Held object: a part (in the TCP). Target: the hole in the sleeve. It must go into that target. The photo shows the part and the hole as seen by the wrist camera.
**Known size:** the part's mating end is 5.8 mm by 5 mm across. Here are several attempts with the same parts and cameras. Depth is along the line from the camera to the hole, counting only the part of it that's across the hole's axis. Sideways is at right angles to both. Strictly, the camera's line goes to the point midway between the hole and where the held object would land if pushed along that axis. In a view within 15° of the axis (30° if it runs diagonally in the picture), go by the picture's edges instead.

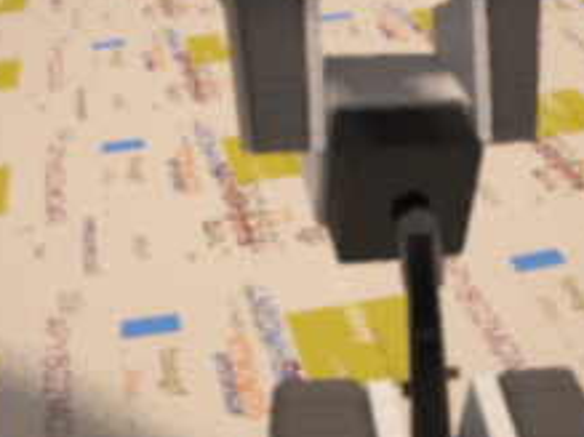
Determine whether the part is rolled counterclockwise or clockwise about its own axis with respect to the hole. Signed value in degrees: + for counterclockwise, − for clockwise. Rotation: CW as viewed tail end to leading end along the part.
12
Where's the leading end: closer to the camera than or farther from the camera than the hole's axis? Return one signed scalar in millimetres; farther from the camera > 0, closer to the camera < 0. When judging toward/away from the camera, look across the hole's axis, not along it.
-4.9
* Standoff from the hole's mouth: 10.2 mm

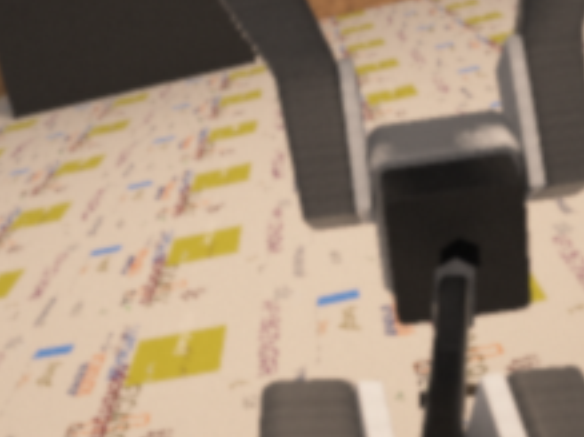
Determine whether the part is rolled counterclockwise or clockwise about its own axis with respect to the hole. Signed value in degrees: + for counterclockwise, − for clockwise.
-4
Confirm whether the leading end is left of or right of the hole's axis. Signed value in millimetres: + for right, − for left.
-1.2
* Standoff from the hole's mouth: 5.5 mm

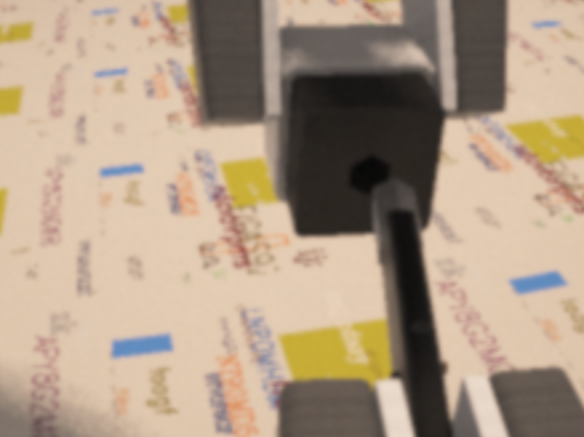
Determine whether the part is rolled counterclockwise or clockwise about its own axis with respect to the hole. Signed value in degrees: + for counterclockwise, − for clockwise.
0
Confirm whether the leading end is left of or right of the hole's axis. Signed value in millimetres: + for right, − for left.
1.7
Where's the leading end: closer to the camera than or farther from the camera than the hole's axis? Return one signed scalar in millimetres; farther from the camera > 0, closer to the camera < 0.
-1.4
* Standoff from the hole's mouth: 8.3 mm

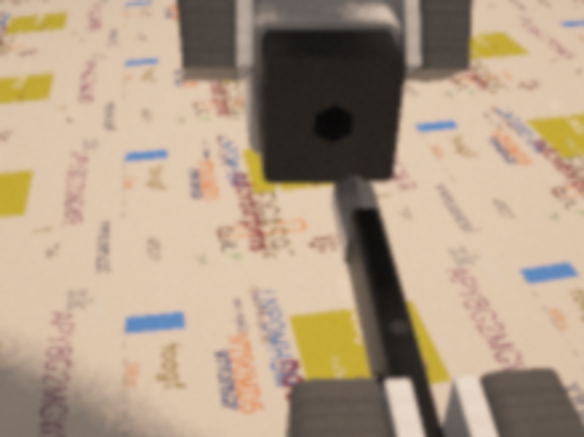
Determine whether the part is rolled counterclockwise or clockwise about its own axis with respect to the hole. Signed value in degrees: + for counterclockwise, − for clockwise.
0
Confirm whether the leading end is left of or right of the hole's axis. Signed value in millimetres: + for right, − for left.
0.0
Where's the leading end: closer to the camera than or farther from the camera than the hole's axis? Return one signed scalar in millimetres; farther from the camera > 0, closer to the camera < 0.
0.0
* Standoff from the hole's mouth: 17.7 mm

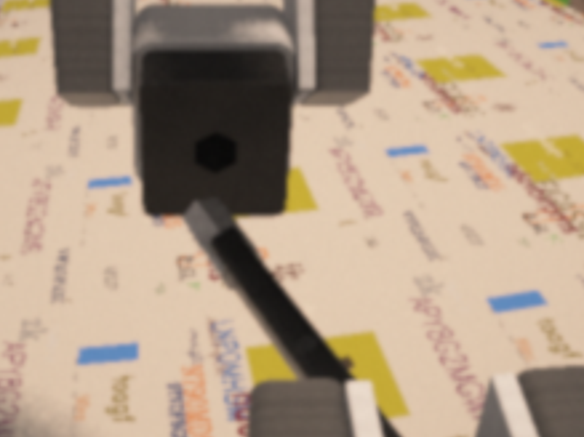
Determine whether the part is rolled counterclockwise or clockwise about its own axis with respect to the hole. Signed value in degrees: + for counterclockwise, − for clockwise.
22
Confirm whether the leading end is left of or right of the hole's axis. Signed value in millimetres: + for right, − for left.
-1.9
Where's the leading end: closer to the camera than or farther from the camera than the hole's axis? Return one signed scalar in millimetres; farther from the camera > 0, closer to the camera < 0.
3.0
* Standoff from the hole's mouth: 10.1 mm
